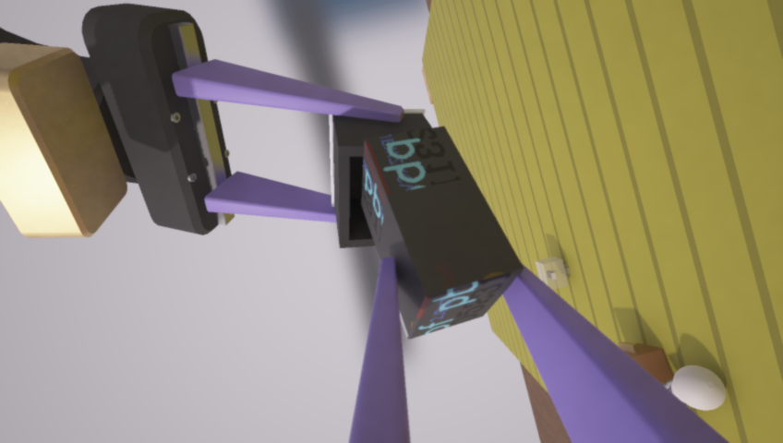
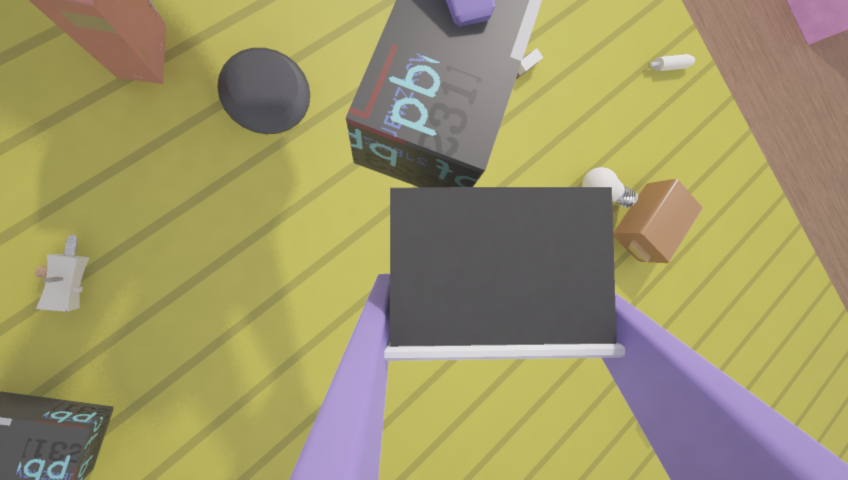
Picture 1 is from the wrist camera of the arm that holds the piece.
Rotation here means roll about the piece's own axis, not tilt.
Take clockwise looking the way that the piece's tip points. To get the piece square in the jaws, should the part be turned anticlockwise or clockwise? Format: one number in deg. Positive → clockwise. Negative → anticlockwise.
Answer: -6

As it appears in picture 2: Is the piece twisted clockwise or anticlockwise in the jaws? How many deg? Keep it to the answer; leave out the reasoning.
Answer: anticlockwise, 6°

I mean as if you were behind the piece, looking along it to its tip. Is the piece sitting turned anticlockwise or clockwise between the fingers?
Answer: clockwise

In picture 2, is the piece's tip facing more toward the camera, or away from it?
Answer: toward

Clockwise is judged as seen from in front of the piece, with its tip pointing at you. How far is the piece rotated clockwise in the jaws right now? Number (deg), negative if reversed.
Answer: -6
